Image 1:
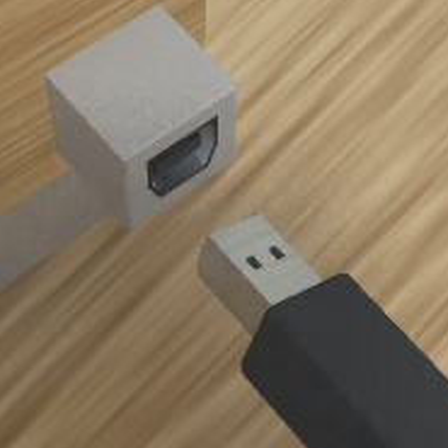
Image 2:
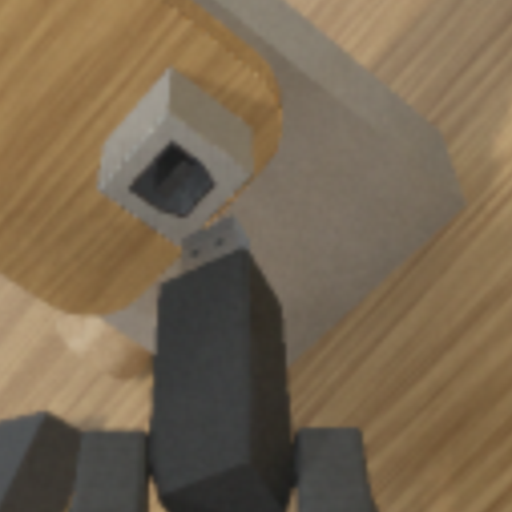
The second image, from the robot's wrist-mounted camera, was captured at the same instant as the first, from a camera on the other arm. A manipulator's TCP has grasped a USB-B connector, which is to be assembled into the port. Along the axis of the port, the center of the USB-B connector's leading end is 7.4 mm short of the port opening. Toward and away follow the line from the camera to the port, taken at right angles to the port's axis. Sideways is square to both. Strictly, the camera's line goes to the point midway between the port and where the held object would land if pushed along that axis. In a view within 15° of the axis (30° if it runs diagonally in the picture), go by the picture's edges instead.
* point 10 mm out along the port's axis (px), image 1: (239, 221)
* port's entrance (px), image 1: (183, 160)
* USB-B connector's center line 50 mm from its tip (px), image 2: (222, 507)
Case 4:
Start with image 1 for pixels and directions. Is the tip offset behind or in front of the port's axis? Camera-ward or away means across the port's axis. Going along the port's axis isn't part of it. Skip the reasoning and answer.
behind
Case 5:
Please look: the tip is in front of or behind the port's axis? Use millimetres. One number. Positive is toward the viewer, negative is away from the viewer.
-7.7
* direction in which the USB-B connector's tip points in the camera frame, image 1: [-0.61, -0.63, 0.49]
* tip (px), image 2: (220, 245)
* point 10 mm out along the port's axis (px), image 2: (172, 220)
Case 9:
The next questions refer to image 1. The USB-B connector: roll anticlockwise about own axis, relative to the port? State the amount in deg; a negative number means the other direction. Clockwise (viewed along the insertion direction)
-22.4
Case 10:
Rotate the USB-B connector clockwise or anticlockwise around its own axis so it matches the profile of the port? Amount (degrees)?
anticlockwise, 22.4 deg
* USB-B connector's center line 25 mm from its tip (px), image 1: (370, 406)
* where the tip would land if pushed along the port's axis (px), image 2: (220, 218)
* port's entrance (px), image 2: (174, 183)
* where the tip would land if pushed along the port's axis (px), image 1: (183, 200)
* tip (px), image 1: (223, 244)
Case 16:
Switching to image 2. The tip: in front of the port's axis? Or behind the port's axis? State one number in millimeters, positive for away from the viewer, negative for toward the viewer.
5.4
